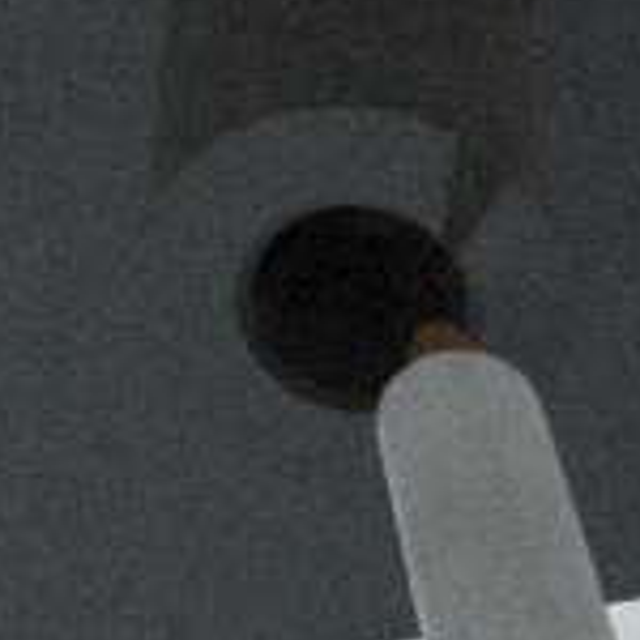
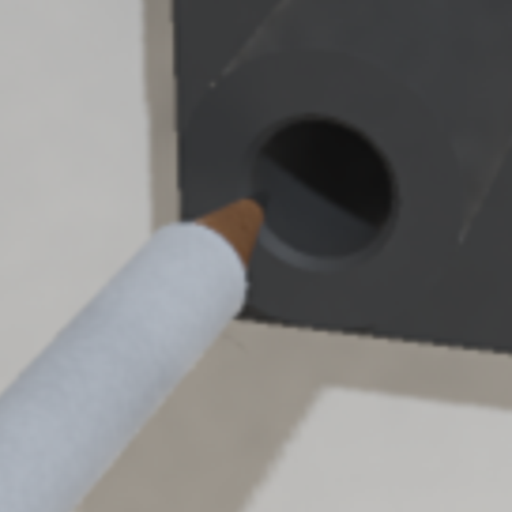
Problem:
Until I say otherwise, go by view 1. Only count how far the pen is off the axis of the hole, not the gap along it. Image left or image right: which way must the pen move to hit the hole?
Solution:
Image left

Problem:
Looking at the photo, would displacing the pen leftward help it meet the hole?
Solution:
Yes

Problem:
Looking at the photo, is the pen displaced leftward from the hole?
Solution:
No

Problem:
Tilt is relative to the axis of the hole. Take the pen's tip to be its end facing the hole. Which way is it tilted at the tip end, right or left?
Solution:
left

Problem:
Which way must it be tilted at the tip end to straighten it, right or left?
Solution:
right

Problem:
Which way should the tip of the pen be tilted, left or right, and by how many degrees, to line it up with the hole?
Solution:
Right, 4.0 degrees
